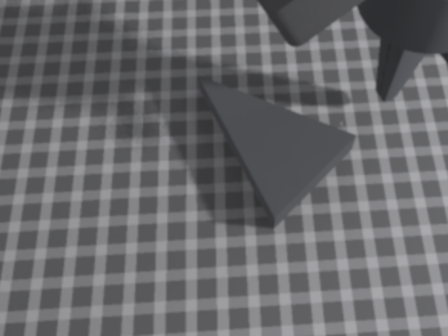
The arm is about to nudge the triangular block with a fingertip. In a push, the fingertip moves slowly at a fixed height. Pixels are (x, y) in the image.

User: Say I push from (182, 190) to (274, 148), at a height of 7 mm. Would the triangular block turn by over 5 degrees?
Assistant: No
